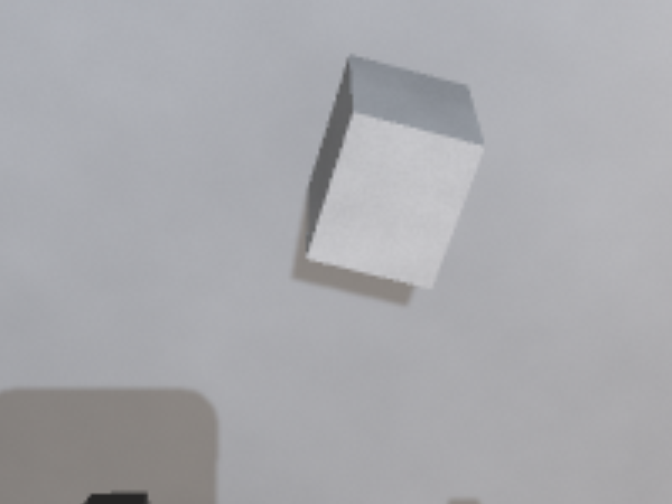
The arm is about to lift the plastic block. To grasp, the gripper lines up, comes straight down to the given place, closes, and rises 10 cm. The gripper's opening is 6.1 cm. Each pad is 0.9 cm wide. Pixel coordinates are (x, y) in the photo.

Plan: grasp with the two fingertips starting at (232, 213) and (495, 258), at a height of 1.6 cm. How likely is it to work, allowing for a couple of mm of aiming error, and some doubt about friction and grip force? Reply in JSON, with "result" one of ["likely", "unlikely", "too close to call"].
{"result": "likely"}
